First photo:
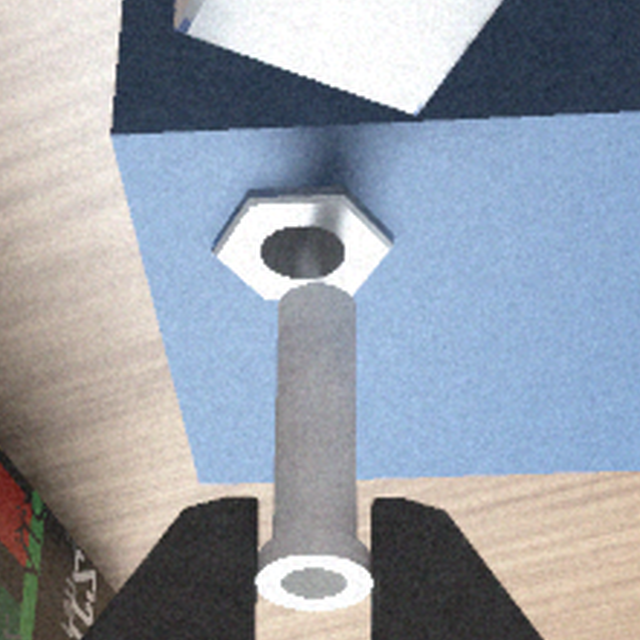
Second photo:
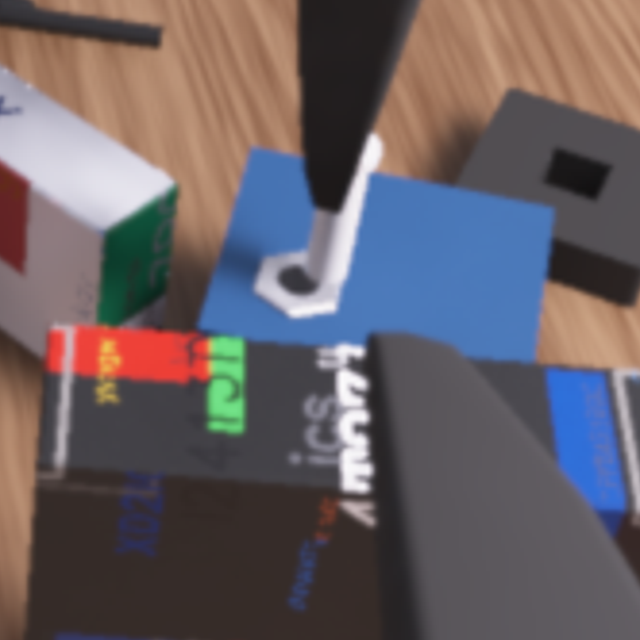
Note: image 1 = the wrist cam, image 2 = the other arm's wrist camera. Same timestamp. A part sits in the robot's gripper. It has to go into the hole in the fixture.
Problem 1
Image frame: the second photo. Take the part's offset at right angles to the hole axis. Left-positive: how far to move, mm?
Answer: 3.4 mm
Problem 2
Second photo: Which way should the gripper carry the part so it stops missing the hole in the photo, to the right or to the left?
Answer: It should carry it to the left.
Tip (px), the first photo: (317, 306)
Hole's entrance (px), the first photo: (302, 252)
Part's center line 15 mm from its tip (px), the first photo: (315, 472)
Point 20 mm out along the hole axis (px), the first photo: (299, 478)
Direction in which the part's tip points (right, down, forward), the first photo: [0.00, -0.86, 0.51]
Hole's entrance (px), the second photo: (298, 280)
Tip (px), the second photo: (325, 269)
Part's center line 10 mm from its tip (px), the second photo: (335, 219)
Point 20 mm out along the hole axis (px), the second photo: (318, 179)
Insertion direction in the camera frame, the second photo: [-0.05, 0.69, 0.72]
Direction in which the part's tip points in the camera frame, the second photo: [-0.05, 0.69, 0.72]
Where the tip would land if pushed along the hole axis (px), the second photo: (322, 281)
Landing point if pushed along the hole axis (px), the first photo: (317, 280)
